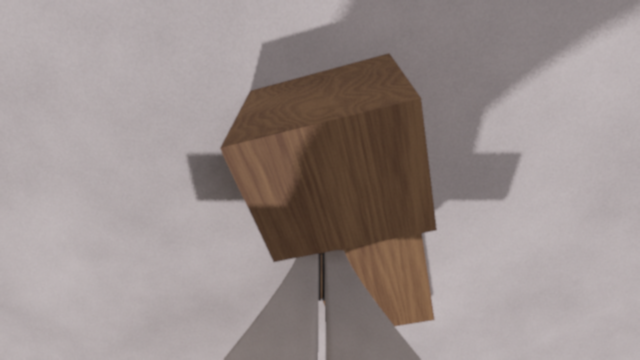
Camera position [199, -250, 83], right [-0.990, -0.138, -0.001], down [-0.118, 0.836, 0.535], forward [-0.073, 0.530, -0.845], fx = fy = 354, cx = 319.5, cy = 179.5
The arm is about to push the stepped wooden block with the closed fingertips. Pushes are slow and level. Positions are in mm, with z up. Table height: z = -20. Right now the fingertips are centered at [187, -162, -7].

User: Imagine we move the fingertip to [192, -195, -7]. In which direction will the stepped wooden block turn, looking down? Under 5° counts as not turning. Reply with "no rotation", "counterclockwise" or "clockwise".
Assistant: clockwise

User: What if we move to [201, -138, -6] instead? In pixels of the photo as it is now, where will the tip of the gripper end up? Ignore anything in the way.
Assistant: [276, 298]

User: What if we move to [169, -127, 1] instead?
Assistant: [354, 339]
